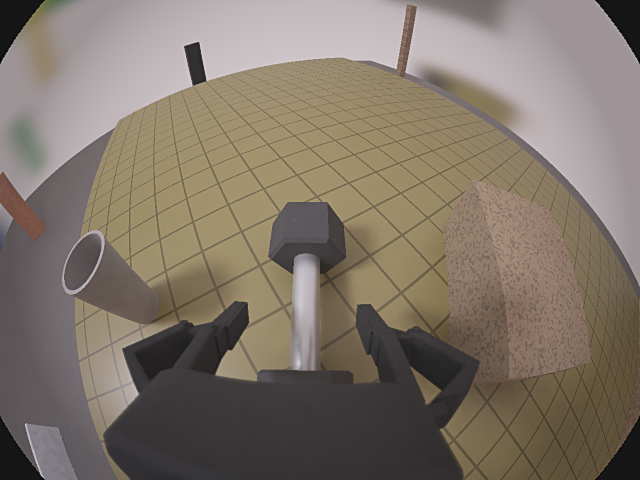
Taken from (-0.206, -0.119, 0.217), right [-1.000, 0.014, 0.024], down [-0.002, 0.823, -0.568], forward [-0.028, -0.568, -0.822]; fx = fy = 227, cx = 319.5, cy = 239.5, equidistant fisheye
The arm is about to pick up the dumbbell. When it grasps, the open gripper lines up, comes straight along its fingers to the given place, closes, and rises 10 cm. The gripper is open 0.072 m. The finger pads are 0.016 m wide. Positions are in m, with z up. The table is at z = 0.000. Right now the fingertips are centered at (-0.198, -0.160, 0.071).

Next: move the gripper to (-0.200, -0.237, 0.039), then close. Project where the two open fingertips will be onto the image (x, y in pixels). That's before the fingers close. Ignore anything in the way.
(269, 243) and (344, 244)

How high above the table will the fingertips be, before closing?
0.039 m

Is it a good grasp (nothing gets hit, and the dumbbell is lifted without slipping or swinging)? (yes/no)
no

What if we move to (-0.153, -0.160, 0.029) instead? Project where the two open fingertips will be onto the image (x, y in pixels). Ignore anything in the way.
(213, 322) and (293, 328)

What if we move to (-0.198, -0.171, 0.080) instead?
(247, 291) and (356, 294)

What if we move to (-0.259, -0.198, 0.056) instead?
(335, 272) and (418, 271)

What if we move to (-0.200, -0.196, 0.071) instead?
(257, 265) and (354, 267)
